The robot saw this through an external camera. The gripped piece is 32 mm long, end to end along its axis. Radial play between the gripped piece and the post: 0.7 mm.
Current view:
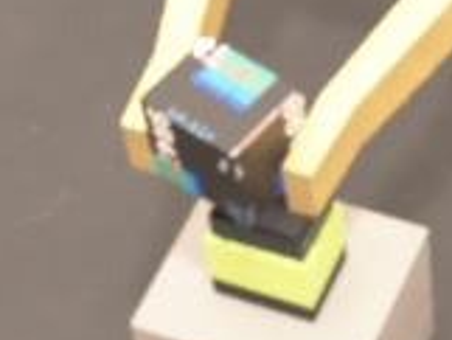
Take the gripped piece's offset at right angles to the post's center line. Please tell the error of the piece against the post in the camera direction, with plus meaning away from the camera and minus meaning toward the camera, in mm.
+5.6 mm

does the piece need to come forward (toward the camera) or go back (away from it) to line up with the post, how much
forward, 5.6 mm

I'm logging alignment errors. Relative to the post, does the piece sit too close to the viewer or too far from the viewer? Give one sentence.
It sits too far from the viewer.

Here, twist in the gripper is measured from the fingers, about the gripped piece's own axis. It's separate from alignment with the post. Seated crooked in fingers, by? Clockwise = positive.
+17°

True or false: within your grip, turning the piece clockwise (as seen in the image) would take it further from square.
True

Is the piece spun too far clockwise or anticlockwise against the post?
clockwise

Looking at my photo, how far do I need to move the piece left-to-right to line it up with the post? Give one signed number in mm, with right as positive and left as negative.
+8.5 mm
